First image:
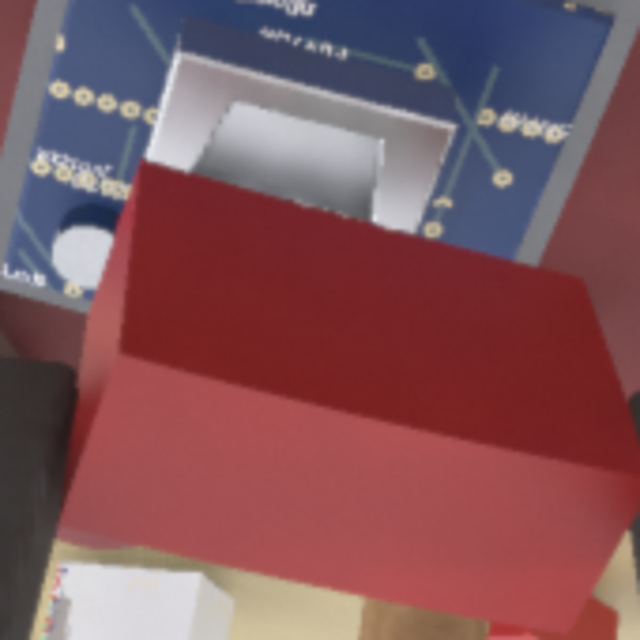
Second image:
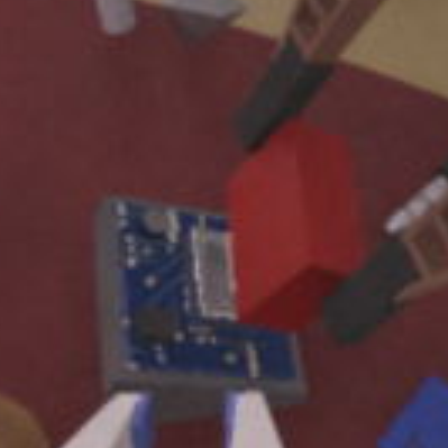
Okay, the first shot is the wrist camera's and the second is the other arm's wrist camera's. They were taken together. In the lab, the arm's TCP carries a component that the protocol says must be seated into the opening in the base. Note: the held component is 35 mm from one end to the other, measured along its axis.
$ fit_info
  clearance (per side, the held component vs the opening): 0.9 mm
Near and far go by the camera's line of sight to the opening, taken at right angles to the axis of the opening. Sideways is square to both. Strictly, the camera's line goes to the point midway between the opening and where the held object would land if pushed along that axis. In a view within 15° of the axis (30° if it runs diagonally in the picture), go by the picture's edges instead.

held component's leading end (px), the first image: (332, 260)
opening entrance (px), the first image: (290, 174)
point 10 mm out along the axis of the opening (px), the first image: (285, 234)
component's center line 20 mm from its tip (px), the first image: (345, 390)
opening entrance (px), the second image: (229, 273)
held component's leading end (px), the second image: (244, 268)
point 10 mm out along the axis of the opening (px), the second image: (246, 253)
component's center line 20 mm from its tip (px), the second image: (290, 229)
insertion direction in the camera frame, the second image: [-0.48, 0.40, 0.78]
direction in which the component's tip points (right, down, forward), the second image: [-0.56, 0.35, 0.75]
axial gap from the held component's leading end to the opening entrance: 10.1 mm
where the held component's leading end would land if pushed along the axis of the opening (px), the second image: (227, 288)
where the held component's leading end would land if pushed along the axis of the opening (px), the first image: (335, 197)
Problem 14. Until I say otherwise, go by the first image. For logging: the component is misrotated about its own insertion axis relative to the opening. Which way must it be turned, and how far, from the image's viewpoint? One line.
counterclockwise 3 degrees
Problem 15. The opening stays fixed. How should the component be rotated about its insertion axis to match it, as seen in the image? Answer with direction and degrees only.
counterclockwise 3 degrees
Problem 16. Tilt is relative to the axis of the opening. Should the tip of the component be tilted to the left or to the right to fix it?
The tip should be tilted to the right.
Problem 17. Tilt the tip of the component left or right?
Right
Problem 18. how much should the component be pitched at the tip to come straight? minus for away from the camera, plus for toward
+5°
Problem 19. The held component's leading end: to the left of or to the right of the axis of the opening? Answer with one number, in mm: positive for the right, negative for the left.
+4.3
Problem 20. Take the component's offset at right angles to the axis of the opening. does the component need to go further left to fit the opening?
yes
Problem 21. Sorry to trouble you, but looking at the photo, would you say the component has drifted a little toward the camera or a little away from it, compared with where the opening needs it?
away
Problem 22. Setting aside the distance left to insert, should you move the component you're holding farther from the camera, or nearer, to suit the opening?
Nearer
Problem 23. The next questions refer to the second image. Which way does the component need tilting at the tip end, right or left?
Right
